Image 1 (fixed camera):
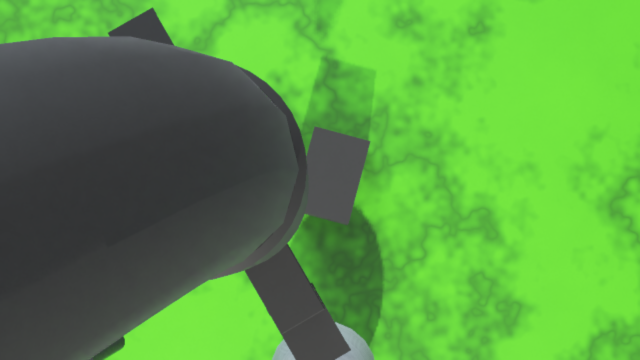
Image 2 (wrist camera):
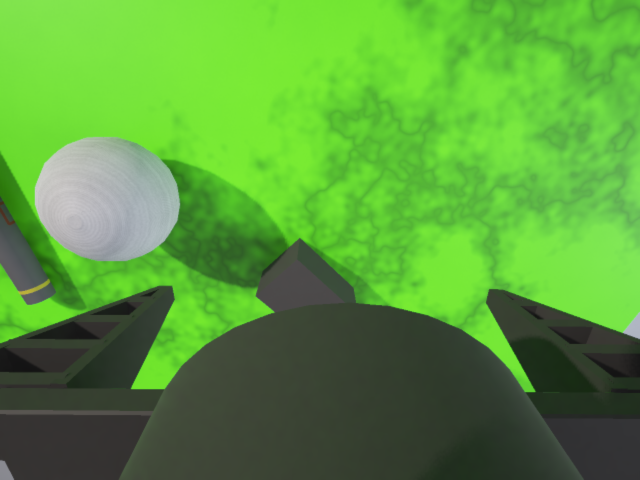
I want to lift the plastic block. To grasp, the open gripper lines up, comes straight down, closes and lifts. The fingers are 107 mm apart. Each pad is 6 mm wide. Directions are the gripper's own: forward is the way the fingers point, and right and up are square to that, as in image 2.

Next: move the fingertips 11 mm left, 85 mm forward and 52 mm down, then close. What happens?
It's held firmly, and lifts cleanly.

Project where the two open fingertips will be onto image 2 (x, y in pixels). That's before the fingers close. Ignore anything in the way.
(220, 290) and (392, 291)
